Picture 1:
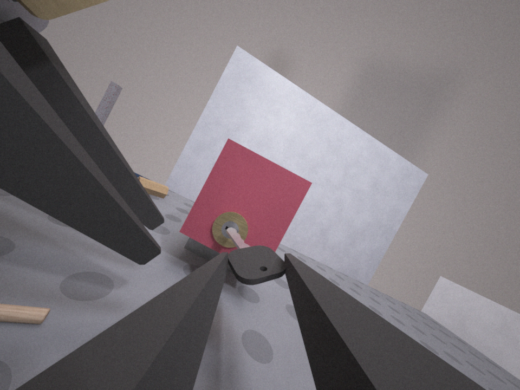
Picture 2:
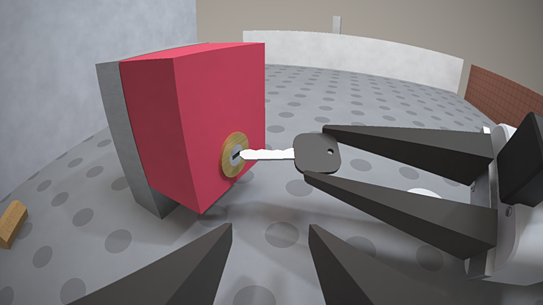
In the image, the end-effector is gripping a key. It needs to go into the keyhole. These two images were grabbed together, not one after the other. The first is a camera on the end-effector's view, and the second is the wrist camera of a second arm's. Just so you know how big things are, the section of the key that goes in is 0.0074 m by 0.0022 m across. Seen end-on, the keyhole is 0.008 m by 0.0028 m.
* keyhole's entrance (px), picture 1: (230, 229)
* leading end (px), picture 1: (230, 229)
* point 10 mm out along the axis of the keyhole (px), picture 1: (228, 232)
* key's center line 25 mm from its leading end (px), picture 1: (242, 244)
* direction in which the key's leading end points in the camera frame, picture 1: [-0.44, -0.24, 0.87]
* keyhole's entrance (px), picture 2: (236, 155)
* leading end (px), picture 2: (240, 154)
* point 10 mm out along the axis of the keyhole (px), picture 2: (250, 159)
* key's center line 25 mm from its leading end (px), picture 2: (282, 153)
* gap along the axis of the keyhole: 3.0 mm
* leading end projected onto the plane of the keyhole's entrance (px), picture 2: (235, 153)
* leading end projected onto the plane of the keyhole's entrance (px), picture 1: (230, 228)
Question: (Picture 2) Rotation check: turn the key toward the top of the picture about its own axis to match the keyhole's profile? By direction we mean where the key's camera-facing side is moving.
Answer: yes
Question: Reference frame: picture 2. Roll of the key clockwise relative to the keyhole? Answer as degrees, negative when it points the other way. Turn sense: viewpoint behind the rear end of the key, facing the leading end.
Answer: -26.9
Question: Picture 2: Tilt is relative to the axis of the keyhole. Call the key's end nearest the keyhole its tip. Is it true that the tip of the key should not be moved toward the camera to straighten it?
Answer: Yes
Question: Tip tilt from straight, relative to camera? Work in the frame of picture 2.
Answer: 24.0° toward the camera.
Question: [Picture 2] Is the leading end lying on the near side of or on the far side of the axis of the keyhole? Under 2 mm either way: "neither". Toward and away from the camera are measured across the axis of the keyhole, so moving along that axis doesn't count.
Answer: neither
